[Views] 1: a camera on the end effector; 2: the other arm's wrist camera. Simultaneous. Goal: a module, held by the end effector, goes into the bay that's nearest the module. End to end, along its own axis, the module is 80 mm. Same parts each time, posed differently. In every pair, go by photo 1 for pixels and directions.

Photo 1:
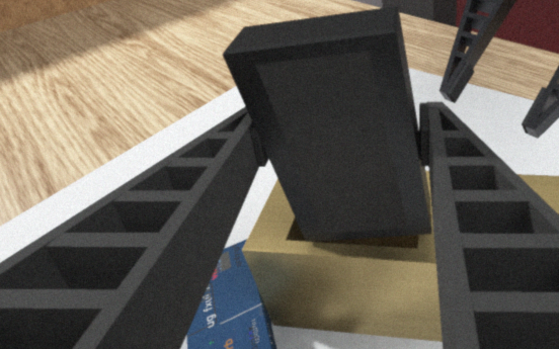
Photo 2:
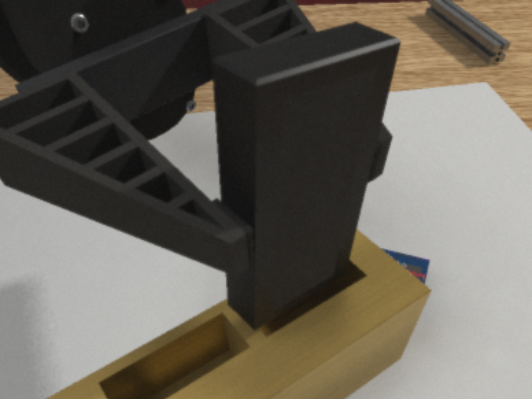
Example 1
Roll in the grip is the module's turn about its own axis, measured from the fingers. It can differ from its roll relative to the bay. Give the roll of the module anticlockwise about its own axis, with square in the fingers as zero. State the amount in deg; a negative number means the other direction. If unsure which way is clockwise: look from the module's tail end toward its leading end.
-1
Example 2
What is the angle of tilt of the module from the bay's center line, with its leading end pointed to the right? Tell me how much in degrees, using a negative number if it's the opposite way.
5
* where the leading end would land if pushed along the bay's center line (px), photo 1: (371, 226)

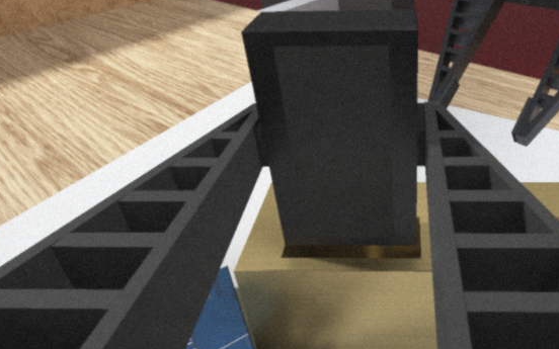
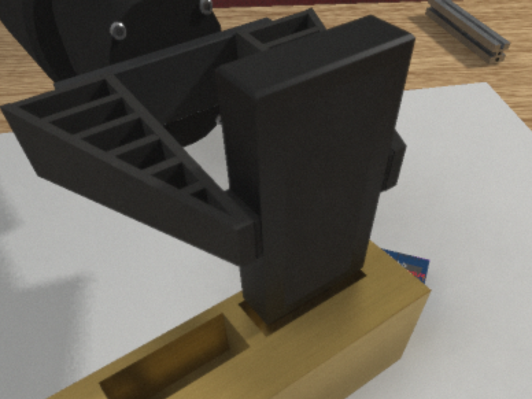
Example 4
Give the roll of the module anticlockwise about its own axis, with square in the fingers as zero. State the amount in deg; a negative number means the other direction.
0
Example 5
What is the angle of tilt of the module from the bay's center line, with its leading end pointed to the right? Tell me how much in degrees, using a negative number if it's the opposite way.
0
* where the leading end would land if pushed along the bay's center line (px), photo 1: (353, 236)

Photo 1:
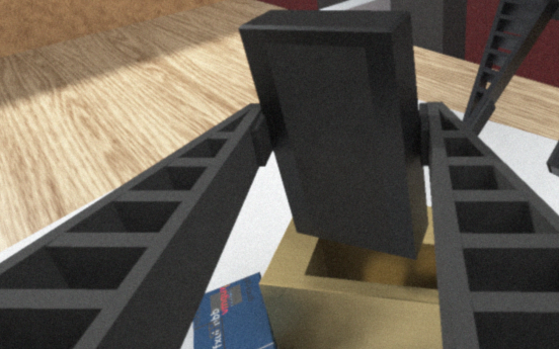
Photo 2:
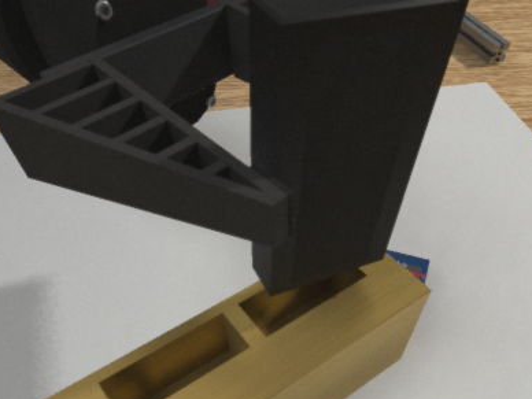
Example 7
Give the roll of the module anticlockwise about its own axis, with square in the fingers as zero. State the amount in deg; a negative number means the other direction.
-18
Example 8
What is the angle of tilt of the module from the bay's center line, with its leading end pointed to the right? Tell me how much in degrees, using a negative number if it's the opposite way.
3
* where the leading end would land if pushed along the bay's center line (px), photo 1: (365, 254)

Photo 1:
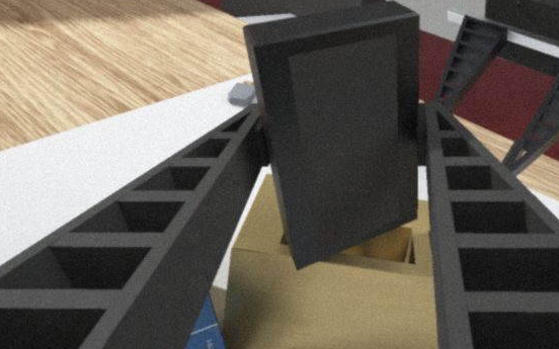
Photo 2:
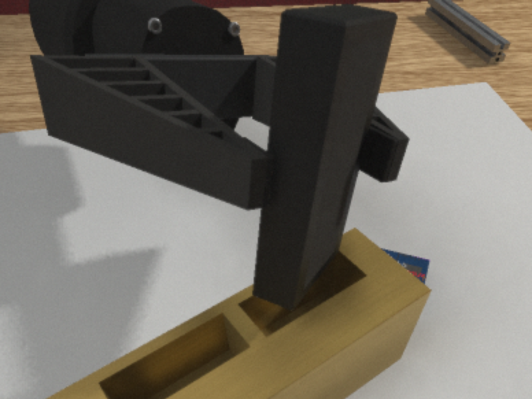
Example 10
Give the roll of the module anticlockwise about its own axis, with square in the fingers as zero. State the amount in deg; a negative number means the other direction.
29
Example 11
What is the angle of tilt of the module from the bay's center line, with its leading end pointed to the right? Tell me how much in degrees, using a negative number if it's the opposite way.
13
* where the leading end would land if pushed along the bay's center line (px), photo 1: (349, 242)
